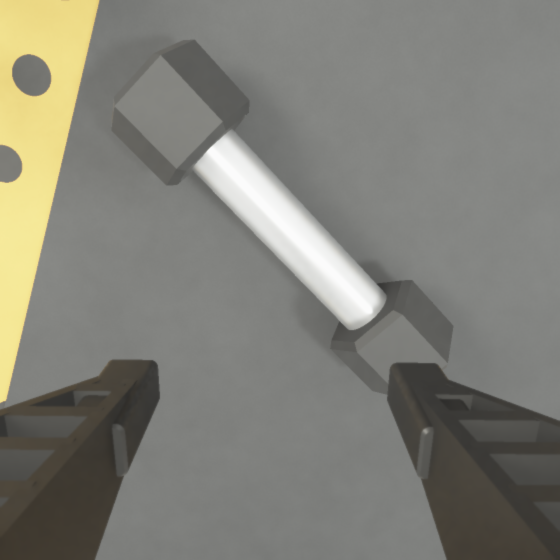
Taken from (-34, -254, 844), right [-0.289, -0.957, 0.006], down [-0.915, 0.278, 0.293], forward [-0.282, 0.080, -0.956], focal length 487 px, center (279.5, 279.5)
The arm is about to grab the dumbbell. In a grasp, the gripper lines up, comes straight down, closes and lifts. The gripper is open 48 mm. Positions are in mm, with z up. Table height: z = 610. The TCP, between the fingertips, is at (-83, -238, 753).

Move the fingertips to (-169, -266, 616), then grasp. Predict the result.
It slips out as the fingers close.
